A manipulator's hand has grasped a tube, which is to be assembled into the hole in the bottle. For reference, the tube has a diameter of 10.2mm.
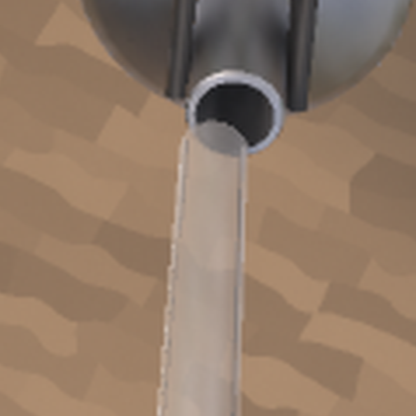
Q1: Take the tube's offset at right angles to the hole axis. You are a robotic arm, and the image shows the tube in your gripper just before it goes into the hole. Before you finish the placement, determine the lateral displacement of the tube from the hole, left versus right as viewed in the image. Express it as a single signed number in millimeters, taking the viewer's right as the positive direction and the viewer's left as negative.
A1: -2.7 mm
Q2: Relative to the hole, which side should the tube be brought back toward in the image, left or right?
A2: Right
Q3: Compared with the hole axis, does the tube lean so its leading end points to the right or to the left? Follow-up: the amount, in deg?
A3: 1.0° left
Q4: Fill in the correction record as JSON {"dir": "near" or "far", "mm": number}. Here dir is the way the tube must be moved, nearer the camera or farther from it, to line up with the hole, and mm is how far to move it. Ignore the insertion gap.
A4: {"dir": "near", "mm": 6.1}
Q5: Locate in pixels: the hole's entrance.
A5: (234,116)
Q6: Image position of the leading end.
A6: (213,149)
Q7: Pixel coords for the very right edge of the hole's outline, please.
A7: (274,120)
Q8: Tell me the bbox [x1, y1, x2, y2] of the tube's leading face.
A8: [180, 121, 246, 176]
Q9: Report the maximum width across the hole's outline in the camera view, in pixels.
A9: 80
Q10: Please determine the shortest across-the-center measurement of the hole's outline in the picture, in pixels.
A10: 68
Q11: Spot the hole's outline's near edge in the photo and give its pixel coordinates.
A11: (237,82)
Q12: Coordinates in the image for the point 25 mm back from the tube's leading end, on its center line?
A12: (208,249)
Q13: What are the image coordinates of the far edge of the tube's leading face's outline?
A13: (211,177)
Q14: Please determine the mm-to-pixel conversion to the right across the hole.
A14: 6.7
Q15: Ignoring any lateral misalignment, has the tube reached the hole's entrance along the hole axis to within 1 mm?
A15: yes
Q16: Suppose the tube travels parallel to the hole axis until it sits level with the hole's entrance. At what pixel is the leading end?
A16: (213,148)
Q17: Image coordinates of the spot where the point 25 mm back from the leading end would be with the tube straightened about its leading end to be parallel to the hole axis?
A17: (204,251)
